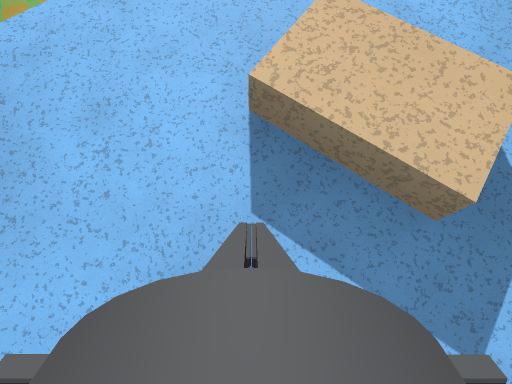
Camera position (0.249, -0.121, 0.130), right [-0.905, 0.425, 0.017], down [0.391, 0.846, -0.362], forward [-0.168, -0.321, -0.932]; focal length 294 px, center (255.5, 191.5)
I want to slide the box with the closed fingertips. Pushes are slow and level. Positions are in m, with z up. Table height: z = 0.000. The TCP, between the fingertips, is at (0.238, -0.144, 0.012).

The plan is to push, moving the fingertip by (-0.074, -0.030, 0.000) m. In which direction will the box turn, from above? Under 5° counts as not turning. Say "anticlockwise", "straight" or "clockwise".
straight
